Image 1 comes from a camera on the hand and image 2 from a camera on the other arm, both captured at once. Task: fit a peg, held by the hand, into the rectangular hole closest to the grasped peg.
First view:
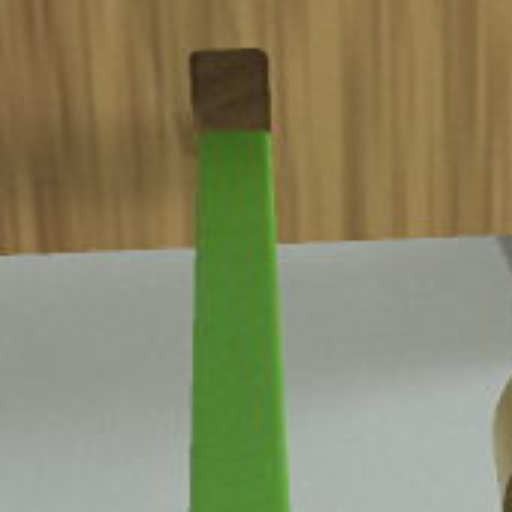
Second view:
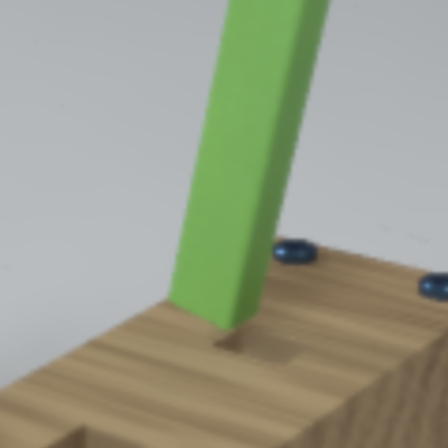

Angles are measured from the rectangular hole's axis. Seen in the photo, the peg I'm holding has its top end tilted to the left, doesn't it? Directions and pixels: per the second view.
No
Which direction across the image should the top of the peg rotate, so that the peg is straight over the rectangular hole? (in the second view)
Left
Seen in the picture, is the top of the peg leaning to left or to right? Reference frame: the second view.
right
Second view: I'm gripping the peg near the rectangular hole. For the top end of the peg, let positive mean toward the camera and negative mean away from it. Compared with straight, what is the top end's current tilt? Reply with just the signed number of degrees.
7
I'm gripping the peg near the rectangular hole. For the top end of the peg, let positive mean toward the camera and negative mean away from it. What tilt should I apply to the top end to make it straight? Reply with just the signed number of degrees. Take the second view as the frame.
-7
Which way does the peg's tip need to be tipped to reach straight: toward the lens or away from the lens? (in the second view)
Toward the lens, by 7°.
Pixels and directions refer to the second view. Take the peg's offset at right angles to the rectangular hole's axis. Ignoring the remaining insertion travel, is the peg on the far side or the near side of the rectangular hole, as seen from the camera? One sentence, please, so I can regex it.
It is on the far side.
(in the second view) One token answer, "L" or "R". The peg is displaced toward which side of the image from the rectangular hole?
L
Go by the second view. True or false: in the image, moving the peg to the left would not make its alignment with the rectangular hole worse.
False
